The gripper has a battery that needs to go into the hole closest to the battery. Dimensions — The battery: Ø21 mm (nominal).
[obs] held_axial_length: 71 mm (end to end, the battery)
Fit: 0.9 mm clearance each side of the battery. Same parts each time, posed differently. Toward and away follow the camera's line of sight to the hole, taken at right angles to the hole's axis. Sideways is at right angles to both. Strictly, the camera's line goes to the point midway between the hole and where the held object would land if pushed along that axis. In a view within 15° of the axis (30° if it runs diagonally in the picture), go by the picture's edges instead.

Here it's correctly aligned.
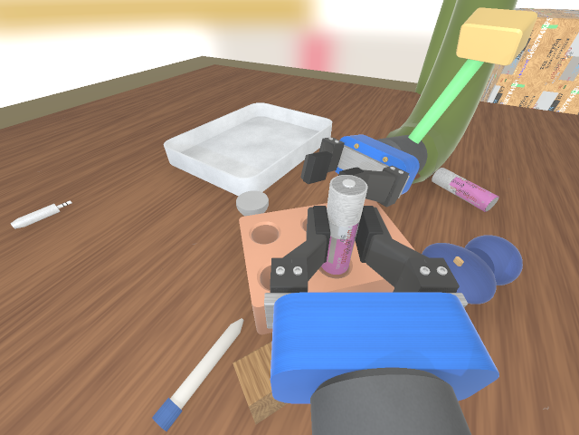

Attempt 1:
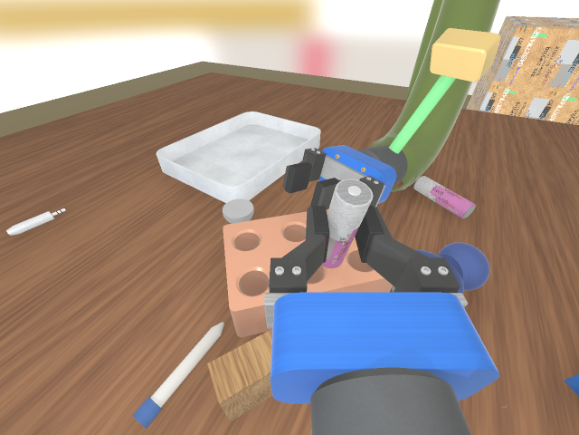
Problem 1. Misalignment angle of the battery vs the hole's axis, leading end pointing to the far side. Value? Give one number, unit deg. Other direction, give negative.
+9.6

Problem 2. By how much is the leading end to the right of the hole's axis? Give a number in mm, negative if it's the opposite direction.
+13.5

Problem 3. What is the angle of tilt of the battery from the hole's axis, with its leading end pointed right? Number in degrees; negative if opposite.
-6.1
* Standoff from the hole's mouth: 12.8 mm

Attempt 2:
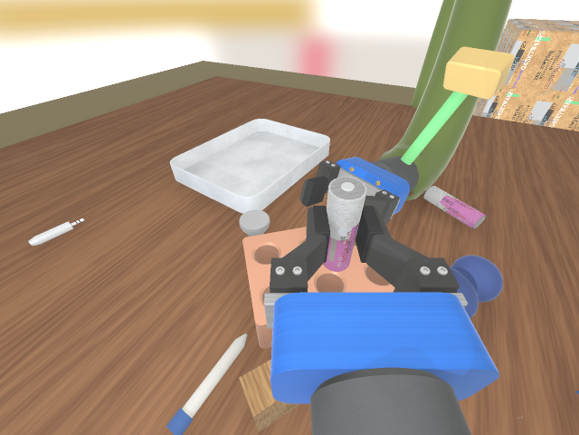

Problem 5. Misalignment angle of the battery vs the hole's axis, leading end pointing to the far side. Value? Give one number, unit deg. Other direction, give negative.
+5.6

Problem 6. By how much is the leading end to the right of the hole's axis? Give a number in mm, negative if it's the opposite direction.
+1.0

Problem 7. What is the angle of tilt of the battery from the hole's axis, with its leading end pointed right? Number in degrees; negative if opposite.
+0.5
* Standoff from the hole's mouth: 26.7 mm

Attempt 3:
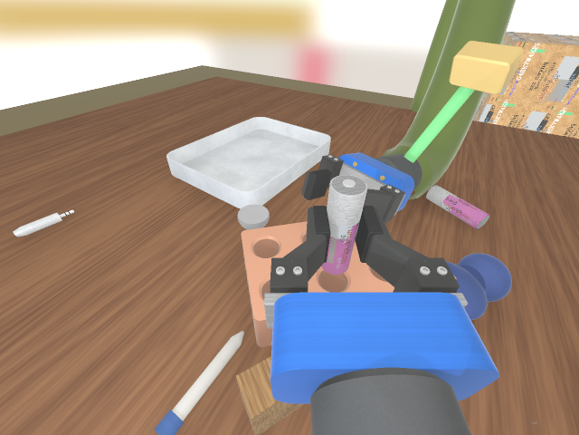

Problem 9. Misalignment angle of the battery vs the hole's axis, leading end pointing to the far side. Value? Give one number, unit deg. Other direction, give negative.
+2.3

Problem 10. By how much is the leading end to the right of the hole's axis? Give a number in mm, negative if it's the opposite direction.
-1.6

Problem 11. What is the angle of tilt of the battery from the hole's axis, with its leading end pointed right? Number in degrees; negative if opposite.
+1.0
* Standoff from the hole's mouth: 14.8 mm

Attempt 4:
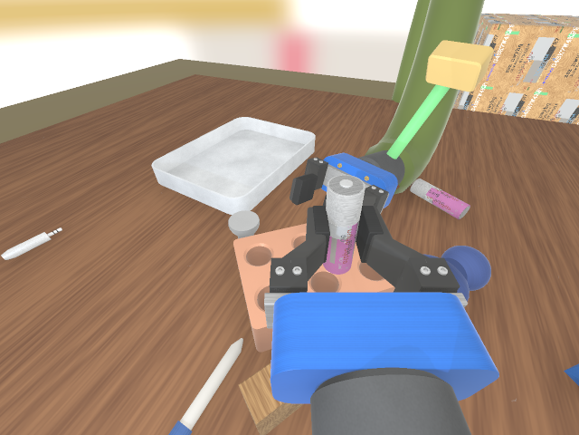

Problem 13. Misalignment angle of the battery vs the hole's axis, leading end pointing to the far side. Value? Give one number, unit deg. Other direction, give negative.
+0.9

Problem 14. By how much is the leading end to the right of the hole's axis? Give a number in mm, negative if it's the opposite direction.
+6.4

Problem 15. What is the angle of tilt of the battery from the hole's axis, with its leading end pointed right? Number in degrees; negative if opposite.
+2.6
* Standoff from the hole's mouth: 24.4 mm

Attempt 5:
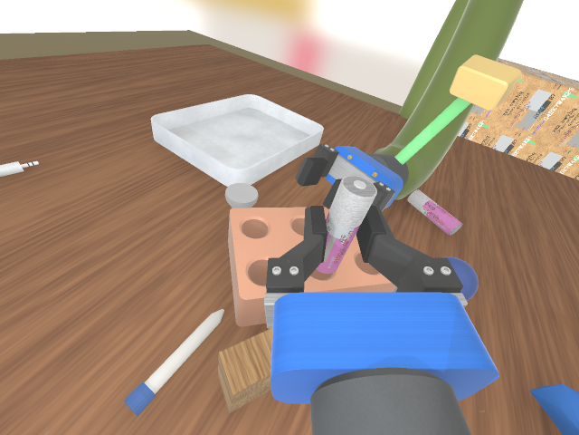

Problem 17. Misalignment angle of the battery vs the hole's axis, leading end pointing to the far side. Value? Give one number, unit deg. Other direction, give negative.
0.0

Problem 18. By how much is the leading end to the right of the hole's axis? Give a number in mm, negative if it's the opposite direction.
+1.7

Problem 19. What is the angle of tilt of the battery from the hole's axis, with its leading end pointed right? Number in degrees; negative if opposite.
0.0
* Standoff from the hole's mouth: 10.2 mm

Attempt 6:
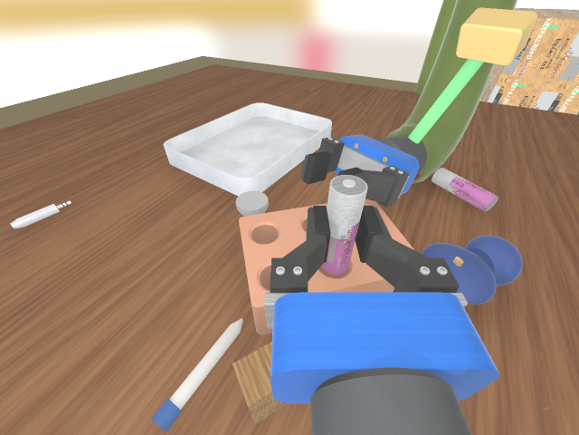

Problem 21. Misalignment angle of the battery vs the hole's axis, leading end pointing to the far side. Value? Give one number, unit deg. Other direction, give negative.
0.0

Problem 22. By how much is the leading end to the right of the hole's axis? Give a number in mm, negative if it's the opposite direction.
+0.1

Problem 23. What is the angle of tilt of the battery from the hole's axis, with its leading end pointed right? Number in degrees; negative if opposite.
-0.1
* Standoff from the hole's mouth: 0.2 mm

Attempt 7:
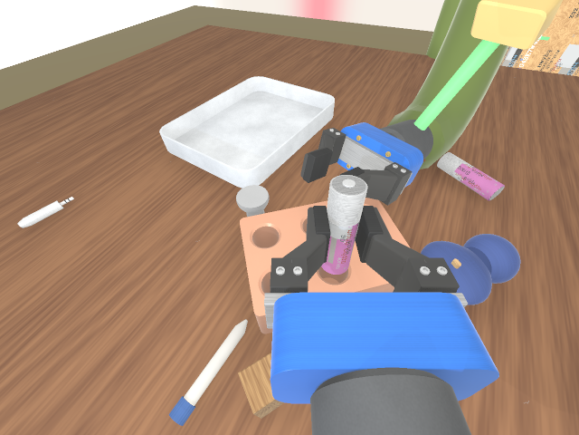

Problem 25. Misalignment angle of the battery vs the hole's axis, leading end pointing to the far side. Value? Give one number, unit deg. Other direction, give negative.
-8.1

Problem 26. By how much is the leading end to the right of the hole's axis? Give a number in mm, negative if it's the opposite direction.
-0.2
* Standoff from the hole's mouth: 7.0 mm
